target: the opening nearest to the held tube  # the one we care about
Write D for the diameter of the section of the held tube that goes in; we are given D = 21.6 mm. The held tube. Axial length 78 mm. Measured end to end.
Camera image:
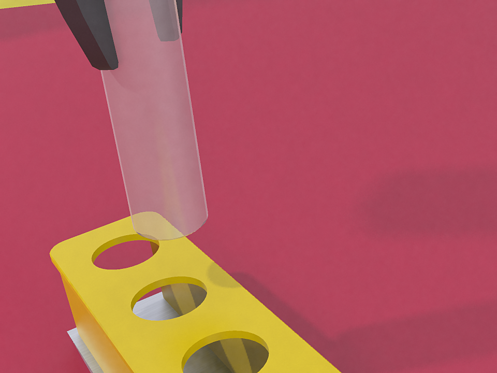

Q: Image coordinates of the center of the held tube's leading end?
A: (170, 221)
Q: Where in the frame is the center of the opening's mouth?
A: (168, 297)
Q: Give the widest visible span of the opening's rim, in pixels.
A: 78
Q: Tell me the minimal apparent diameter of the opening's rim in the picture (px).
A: 41
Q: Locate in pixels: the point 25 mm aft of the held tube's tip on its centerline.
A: (156, 143)
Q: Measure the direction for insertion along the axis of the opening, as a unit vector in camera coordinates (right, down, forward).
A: [0.16, 0.89, 0.42]
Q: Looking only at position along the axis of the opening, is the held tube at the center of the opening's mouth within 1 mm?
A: no
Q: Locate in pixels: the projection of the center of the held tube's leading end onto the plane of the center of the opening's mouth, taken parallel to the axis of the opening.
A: (184, 282)
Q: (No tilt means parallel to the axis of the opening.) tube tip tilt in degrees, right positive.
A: -2
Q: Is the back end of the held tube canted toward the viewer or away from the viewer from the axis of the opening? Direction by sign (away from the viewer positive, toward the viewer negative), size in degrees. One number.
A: -5
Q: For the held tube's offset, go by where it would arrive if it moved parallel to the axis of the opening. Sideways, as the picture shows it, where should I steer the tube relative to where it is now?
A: Further left
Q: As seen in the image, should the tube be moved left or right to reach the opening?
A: Left
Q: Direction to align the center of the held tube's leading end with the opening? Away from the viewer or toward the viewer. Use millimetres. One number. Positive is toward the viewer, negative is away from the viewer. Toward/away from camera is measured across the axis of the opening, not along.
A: 6.4
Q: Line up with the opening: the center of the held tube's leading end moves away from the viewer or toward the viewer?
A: toward
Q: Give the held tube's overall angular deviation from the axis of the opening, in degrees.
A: 5
